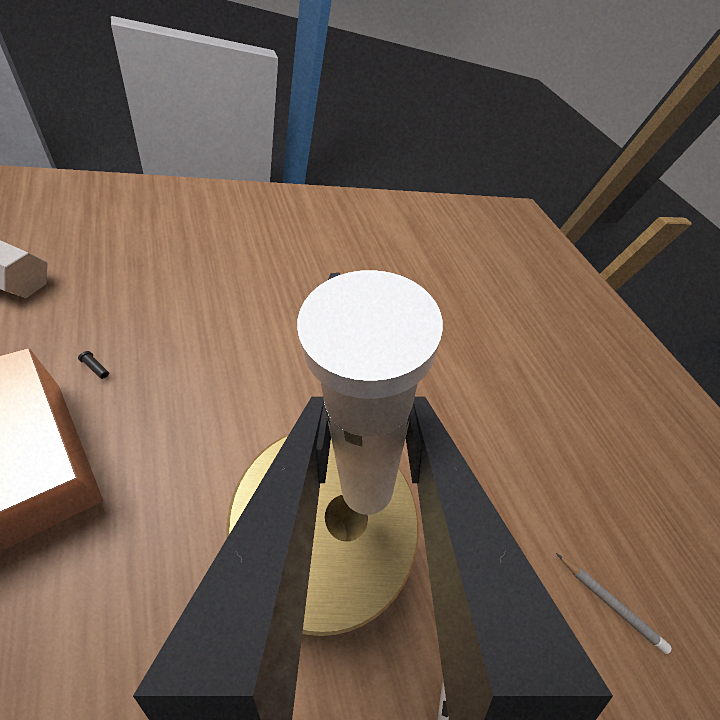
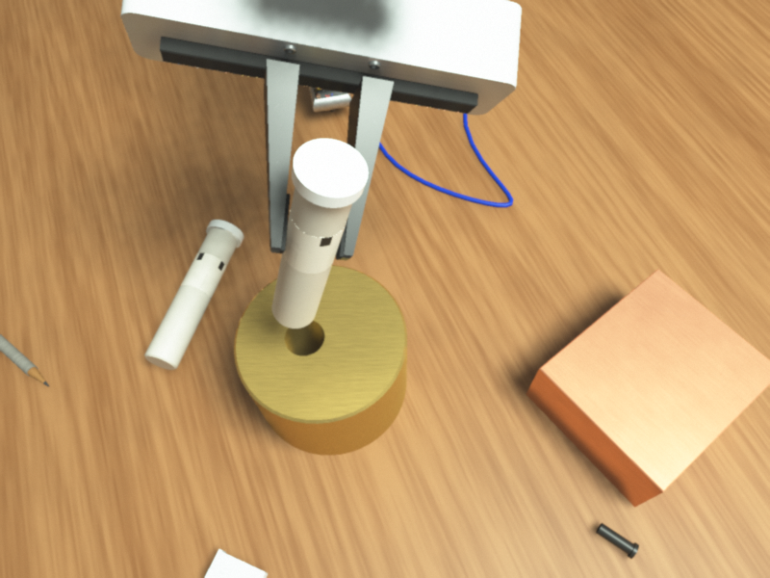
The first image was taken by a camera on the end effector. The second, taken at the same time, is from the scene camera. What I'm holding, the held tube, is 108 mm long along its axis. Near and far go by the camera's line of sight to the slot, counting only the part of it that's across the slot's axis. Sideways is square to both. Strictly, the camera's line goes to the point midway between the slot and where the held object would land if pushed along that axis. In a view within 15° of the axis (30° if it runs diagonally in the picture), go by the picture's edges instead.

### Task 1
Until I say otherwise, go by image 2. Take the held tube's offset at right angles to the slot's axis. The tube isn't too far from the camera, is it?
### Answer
No, it isn't.
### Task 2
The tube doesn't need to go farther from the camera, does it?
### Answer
Yes, it does.
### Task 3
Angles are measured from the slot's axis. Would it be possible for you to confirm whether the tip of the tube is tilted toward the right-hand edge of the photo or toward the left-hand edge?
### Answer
It is tilted toward the left-hand edge.
